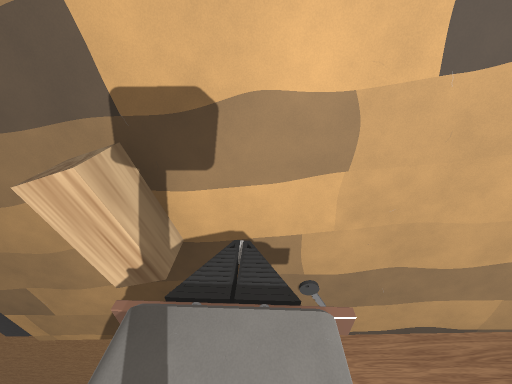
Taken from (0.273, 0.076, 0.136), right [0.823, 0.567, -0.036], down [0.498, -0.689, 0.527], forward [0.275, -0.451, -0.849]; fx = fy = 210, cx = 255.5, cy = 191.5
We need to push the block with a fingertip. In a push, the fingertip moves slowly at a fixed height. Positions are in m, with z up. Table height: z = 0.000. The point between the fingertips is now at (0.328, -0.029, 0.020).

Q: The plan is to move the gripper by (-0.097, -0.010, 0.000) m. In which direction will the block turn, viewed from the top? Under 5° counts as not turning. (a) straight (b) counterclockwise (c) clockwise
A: b

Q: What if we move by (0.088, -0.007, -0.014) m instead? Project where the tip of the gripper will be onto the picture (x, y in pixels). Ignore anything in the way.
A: (317, 276)

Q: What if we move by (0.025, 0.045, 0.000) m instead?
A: (305, 221)
